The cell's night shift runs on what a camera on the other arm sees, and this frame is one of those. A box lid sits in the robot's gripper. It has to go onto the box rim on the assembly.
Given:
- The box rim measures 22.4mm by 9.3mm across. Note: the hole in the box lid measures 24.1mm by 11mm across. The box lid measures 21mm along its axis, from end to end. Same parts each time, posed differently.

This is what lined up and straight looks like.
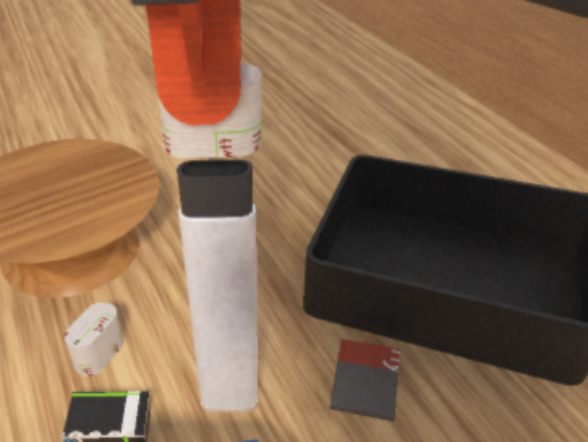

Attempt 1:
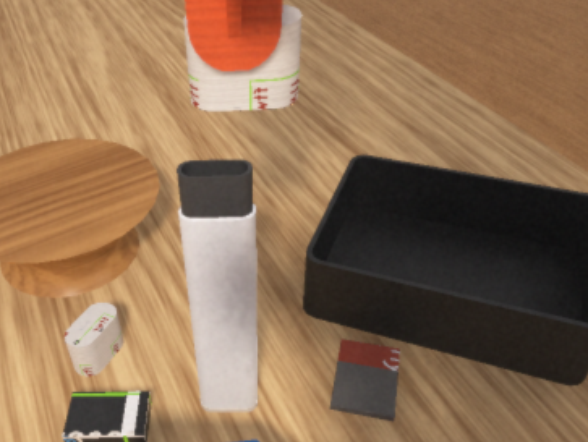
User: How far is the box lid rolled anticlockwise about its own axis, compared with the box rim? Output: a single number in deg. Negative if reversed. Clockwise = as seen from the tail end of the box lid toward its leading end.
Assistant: 1

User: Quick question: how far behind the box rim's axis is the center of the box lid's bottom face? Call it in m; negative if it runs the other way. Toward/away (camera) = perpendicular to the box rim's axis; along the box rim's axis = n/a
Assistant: -0.006

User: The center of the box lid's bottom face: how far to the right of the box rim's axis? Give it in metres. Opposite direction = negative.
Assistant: 0.009

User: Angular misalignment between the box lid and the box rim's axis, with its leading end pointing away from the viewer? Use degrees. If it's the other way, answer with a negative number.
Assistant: 0
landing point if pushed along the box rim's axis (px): (246, 178)
